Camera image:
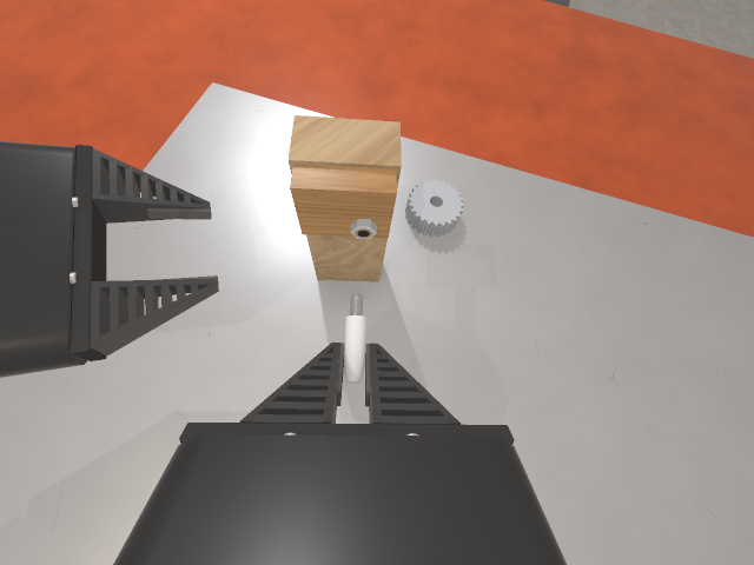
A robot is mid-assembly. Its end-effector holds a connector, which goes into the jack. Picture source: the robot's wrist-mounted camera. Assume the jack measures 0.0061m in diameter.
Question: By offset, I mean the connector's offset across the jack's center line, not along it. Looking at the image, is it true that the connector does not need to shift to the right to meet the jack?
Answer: No

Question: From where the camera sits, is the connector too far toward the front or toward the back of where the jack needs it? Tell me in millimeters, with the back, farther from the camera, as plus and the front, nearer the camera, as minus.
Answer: -2.7 mm

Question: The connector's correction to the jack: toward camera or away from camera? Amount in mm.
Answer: Away from camera, 2.7 mm.

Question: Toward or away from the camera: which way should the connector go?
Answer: Away from the camera
